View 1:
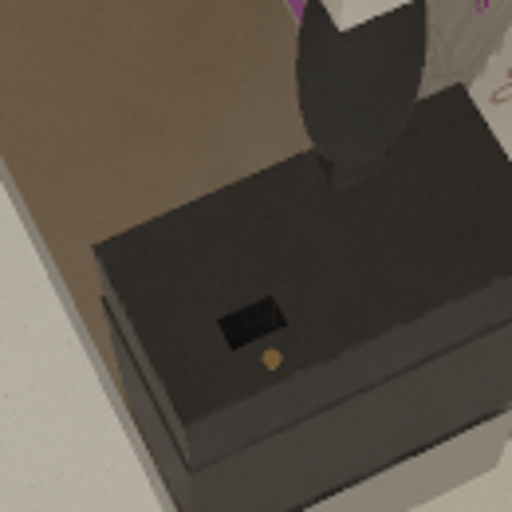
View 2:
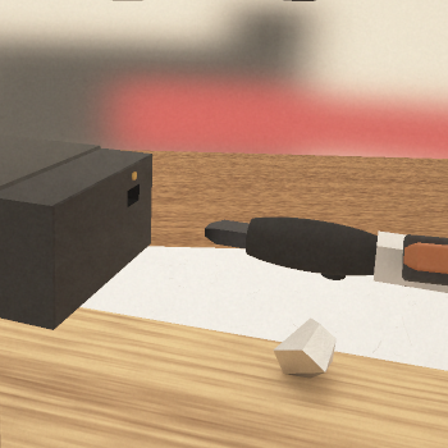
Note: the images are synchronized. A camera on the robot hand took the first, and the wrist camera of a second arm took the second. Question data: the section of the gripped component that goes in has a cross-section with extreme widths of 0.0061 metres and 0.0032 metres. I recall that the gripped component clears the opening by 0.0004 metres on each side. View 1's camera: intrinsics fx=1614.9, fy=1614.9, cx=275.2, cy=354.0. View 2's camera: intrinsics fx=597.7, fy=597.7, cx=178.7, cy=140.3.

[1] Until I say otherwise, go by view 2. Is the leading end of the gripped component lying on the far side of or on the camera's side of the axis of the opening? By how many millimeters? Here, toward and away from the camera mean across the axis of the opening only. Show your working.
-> View 2: tip at (207, 229), opening at (133, 195)
View 1: tip at (351, 176), opening at (252, 322)
Let g be the gap along the axis, d the offset away from view 2's camera, and s the offset downward in view 2
s ≈ 5.1 mm
In view 2 it looks 16.1 mm out along the axis: 0.92 g + 0.39 d - 0.01 s = 16.1
In view 1 it looks 10.5 mm across the axis (right is positive): -1.0 d - 0.07 s = 10.5
Solving: g = 22.2 mm, d = -10.9 mm
Answer: camera's side, 10.9 mm
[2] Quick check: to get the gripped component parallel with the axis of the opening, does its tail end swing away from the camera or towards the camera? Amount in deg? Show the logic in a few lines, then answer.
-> If it were straight, the gripped component would be seen about 75° from end-on
It's seen about 75° from end-on
Its tail end leans 75 - 75 = 0°
Answer: 0°
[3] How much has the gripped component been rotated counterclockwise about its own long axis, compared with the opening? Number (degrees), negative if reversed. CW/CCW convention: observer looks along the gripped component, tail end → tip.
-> 0
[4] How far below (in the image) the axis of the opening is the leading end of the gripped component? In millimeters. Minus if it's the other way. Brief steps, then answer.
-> Tip at (207, 229), opening at (133, 195)
Gap along the axis ≈ 22.0 mm
Pushed straight in, it lands at (110, 215)
Its miss has a component of 22.8 px down in the image
Scale that way ≈ 4.42 px/mm
Offset = 22.8 / 4.42 = 5.2 mm
Answer: 5.2
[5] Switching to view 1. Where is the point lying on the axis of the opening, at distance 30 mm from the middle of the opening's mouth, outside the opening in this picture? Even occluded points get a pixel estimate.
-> (245, 197)
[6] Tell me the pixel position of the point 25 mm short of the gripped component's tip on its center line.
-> (362, 36)
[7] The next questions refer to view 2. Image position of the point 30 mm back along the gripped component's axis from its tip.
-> (357, 252)
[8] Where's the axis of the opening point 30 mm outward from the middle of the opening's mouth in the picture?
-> (258, 212)
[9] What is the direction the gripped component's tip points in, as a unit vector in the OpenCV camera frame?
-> [-0.94, -0.10, 0.33]
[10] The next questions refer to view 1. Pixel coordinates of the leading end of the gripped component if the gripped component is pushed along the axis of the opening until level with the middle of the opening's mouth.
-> (344, 268)
